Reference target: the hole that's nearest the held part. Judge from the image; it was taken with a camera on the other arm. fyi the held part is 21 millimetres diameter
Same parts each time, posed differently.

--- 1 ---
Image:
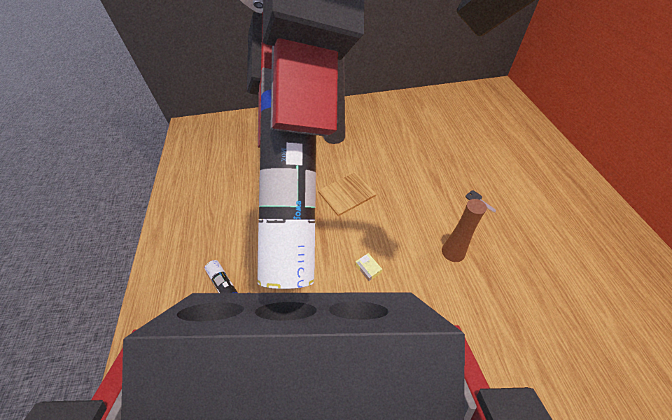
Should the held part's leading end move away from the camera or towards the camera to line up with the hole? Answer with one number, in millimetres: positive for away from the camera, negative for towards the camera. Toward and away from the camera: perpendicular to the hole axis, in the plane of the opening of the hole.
0.0

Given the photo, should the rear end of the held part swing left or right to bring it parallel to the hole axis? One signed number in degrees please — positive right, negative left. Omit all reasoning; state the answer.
0
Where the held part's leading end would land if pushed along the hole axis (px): (285,310)
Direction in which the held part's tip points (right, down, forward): [-0.01, 1.00, -0.02]

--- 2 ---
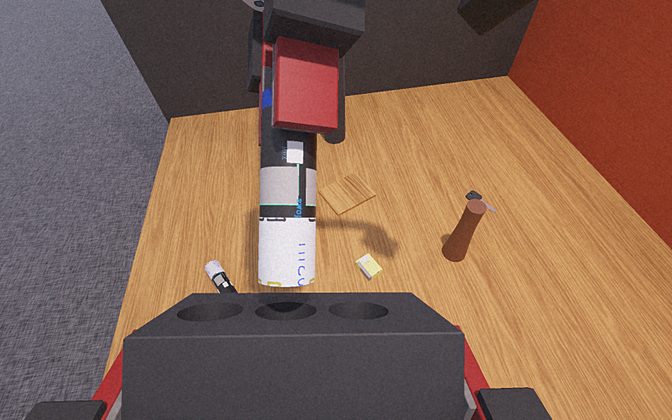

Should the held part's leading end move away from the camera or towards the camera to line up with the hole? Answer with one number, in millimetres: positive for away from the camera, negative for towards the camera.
0.0

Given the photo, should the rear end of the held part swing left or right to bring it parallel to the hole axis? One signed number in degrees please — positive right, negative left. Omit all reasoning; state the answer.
0
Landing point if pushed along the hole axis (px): (286,310)
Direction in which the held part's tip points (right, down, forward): [-0.02, 1.00, -0.02]

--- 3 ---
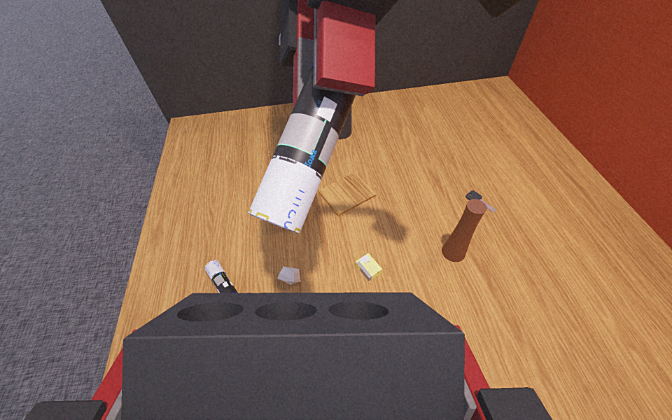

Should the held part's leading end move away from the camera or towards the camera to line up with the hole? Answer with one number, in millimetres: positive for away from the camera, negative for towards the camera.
-3.4

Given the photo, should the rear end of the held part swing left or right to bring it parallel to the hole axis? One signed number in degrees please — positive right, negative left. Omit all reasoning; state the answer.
-21
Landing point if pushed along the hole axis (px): (272,308)
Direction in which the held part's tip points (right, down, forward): [-0.37, 0.92, -0.13]

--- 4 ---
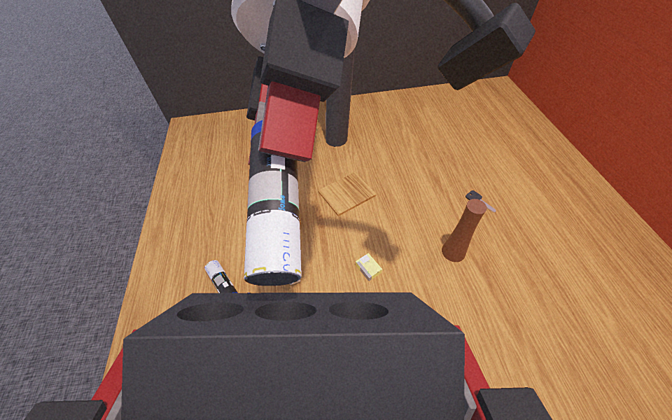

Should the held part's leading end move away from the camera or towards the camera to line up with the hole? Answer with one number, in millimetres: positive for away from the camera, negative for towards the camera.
0.0

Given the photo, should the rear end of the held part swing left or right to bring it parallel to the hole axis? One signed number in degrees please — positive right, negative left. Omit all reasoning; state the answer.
1
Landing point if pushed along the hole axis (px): (272,310)
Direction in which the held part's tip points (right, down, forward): [0.08, 0.89, -0.45]

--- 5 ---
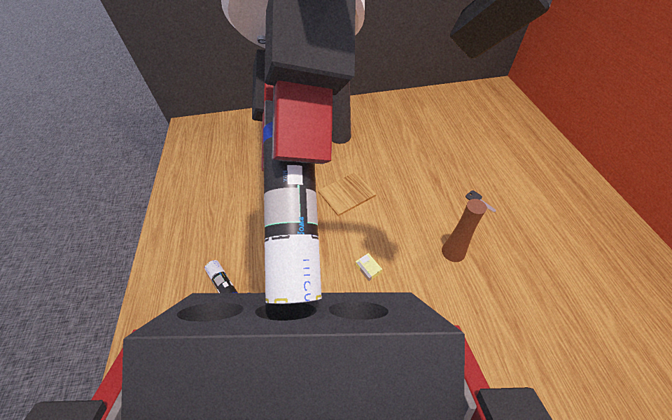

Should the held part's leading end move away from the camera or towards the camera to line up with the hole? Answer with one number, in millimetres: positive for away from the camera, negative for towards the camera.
-0.7

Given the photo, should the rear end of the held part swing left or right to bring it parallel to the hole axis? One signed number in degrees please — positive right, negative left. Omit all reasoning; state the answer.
3
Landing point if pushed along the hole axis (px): (293,309)
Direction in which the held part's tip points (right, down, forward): [0.06, 0.98, -0.21]

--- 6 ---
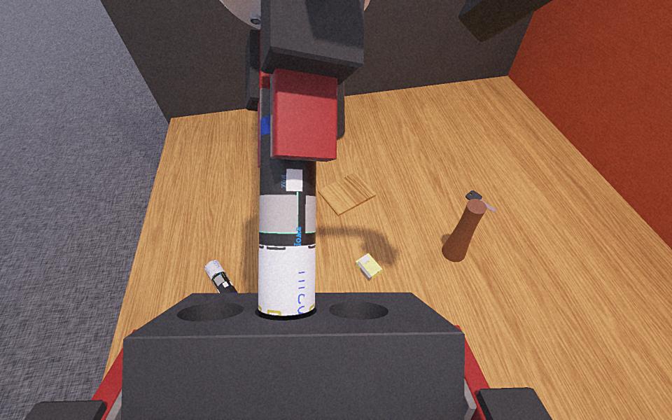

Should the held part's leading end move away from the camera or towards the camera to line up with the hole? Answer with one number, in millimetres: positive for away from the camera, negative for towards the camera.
-0.1

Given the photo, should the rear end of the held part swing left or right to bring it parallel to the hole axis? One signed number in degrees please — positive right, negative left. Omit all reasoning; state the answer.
0
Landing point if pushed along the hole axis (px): (286,310)
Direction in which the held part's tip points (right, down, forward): [-0.01, 1.00, -0.01]
